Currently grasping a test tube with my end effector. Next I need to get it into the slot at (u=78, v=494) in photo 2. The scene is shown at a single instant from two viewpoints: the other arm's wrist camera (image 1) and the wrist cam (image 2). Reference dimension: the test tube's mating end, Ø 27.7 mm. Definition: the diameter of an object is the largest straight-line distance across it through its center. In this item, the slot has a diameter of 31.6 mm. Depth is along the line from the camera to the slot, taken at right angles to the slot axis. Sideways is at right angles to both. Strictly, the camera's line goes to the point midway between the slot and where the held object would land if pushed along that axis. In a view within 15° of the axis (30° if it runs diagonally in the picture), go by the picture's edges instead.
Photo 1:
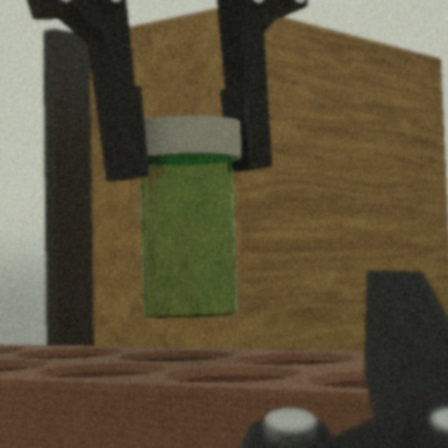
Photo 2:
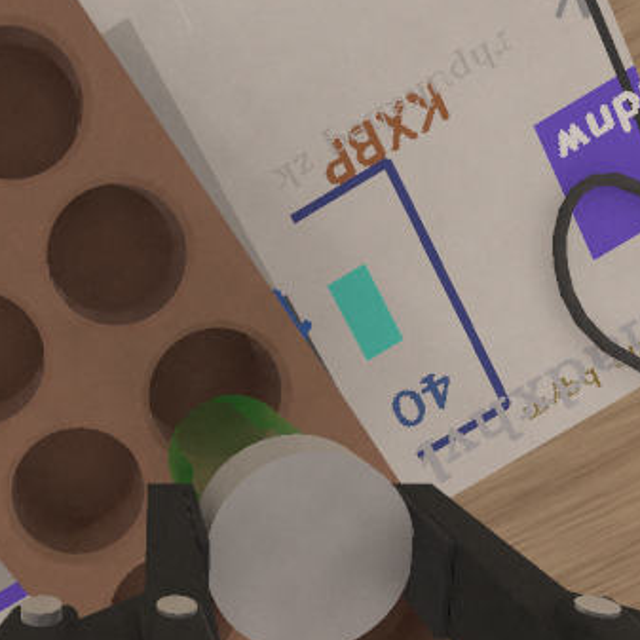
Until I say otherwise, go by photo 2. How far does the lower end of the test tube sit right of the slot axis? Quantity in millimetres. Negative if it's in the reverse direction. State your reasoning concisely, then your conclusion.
Tip at (229, 455), slot at (78, 494)
Gap along the axis ≈ 12.4 mm
Pushed straight in, it lands at (218, 440)
Its miss has a component of 149.8 px right
Scale that way ≈ 4.26 px/mm
Offset = 149.8 / 4.26 = 35.2 mm
Final answer: 35.2

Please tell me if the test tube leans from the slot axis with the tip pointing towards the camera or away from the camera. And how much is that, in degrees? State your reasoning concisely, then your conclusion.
If it were straight, the test tube would be seen about 21° from end-on
It's seen about 20° from end-on
Its rear end leans 21 - 20 = 1° towards the camera, so its tip points away from the camera
Final answer: away, 1°
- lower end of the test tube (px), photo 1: (190, 316)
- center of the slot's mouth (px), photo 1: (101, 369)
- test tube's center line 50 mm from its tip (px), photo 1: (186, 149)
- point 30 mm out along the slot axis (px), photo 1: (100, 259)
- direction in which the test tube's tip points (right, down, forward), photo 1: [0.03, 0.99, -0.12]
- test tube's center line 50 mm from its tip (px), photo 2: (296, 537)
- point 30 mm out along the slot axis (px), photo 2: (85, 544)
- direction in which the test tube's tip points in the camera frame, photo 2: [-0.09, -0.19, 0.98]
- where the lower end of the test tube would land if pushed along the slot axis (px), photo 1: (191, 358)
